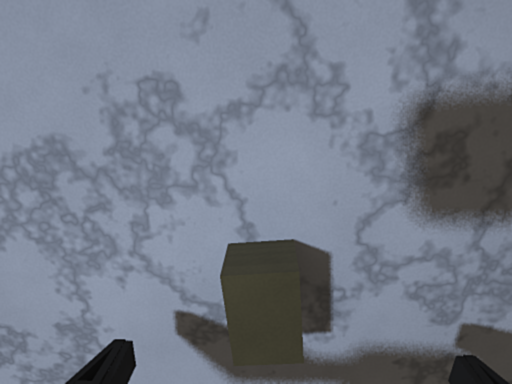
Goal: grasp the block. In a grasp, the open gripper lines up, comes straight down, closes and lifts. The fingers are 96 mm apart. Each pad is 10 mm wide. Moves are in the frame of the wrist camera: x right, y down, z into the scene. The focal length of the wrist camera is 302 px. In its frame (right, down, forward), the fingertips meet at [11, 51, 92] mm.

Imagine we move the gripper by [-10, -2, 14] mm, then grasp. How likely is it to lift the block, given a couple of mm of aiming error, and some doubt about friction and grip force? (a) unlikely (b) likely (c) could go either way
b
